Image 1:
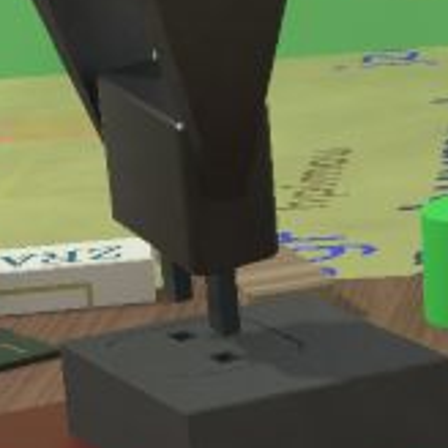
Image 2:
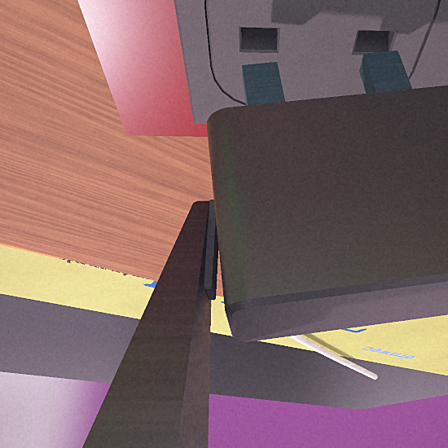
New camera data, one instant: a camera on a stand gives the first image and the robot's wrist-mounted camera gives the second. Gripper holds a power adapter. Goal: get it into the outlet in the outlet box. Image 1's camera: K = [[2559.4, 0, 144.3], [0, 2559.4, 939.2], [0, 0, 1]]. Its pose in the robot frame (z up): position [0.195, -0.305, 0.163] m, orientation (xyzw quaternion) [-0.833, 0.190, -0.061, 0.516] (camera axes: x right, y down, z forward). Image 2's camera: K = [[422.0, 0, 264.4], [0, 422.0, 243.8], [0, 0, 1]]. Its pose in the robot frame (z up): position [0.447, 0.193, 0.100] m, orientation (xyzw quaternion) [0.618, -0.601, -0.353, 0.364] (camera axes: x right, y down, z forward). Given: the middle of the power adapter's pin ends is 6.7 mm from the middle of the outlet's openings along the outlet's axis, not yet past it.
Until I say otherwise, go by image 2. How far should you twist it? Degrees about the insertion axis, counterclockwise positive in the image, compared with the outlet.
-2
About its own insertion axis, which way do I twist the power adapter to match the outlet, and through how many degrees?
Clockwise, through 2 degrees.
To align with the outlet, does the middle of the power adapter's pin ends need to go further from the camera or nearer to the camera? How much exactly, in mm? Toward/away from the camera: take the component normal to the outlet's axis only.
further, 0.1 mm
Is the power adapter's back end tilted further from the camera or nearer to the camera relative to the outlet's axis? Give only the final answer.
further
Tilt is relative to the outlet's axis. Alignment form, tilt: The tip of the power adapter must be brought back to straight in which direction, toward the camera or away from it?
The tip must be brought back 5° away from the camera.
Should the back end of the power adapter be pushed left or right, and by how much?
Left, 7°
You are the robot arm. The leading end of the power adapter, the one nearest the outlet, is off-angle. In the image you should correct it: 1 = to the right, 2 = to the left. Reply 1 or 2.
1
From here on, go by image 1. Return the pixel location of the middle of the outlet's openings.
(204, 346)
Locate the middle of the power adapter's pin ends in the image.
(201, 313)
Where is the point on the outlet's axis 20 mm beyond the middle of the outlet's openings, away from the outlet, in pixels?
(196, 248)
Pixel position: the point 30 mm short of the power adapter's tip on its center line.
(188, 171)
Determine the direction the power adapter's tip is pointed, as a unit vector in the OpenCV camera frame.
[0.10, 0.80, 0.59]
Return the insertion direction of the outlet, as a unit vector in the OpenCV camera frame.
[0.09, 0.88, 0.46]
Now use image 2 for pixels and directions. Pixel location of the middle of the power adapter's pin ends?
(318, 64)
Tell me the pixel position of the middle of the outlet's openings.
(317, 41)
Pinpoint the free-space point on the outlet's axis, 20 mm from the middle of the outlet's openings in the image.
(324, 118)
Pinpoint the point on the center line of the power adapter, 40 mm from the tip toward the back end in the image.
(371, 265)
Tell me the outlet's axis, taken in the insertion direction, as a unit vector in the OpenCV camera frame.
[0.00, -0.87, 0.49]
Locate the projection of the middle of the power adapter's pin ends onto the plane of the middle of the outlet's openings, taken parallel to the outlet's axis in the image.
(316, 41)
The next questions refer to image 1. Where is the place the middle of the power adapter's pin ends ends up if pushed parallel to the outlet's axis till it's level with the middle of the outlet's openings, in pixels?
(204, 346)
